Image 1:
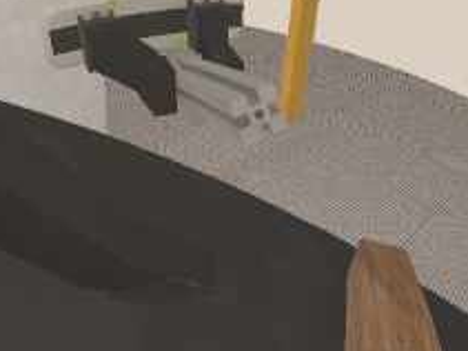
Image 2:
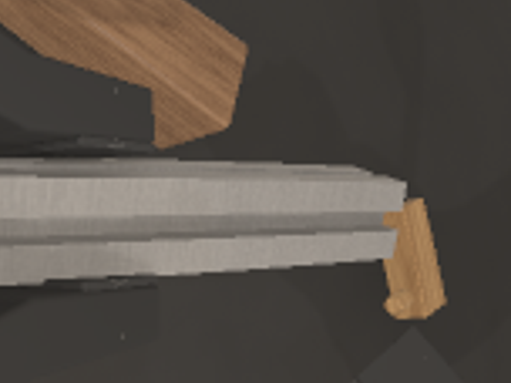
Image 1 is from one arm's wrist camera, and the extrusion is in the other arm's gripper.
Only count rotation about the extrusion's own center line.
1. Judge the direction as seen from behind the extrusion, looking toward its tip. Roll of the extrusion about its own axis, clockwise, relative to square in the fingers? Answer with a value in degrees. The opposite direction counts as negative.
17

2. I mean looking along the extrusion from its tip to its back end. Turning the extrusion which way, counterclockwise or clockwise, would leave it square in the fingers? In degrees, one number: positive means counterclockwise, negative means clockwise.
-17
